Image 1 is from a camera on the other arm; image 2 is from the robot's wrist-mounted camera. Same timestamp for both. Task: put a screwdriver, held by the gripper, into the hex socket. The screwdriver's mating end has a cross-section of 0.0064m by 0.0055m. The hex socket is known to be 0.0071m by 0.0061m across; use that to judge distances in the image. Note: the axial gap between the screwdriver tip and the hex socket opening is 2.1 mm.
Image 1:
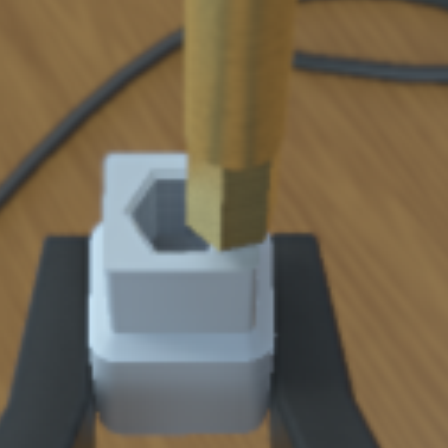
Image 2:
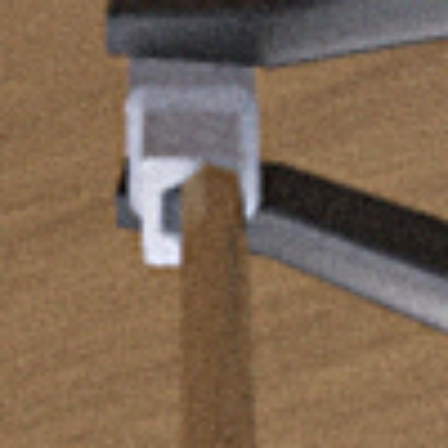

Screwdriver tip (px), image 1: (231, 217)
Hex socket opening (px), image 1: (181, 210)
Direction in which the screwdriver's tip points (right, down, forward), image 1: [-0.03, 0.49, 0.87]
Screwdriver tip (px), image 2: (213, 190)
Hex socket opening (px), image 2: (193, 212)
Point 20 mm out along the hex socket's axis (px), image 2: (194, 334)
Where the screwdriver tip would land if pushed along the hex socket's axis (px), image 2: (213, 178)
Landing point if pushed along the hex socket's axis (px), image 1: (230, 234)
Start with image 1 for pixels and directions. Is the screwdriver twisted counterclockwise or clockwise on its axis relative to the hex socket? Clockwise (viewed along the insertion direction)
Counterclockwise
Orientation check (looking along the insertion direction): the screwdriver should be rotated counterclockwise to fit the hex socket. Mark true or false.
False
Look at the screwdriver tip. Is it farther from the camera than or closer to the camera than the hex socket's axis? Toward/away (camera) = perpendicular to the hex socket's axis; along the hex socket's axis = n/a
Closer
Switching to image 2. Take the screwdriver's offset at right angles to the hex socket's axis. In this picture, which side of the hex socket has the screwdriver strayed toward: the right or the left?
It has strayed toward the right.
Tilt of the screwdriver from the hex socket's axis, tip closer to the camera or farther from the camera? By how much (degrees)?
0°
